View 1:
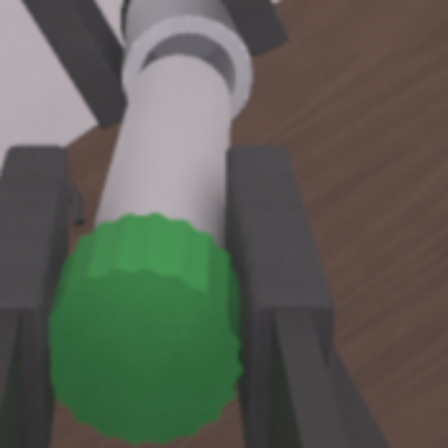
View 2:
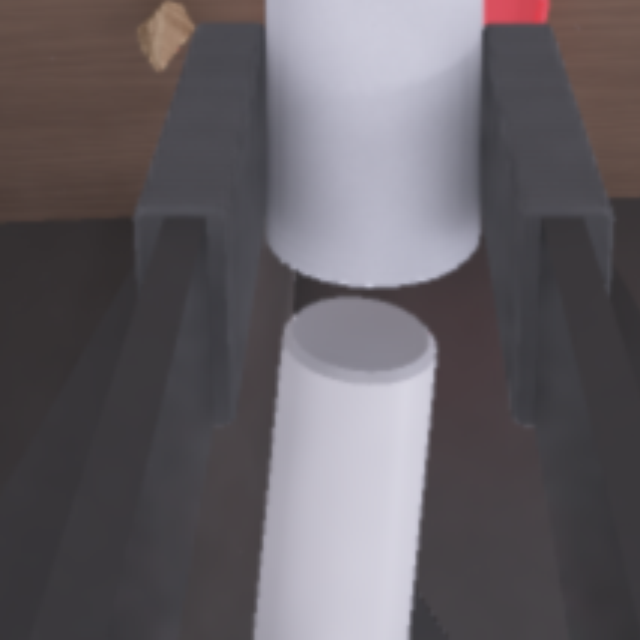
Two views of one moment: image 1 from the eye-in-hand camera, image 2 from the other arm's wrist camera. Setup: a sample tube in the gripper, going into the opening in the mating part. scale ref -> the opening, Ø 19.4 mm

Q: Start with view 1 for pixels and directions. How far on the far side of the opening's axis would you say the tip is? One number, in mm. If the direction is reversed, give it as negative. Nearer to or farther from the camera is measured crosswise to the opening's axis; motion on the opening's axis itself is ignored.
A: -0.6

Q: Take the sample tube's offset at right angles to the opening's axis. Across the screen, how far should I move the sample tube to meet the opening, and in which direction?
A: 1.7 mm to the right

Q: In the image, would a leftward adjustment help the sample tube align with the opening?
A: No
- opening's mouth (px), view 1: (187, 78)
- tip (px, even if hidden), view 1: (180, 100)
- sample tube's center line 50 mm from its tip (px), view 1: (158, 244)
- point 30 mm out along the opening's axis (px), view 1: (195, 144)
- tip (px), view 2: (360, 332)
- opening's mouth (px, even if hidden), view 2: (372, 232)
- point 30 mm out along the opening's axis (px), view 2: (370, 467)
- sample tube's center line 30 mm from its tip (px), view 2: (336, 574)
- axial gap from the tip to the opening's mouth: 12.0 mm
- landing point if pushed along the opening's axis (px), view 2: (361, 236)
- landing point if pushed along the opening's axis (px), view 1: (178, 76)
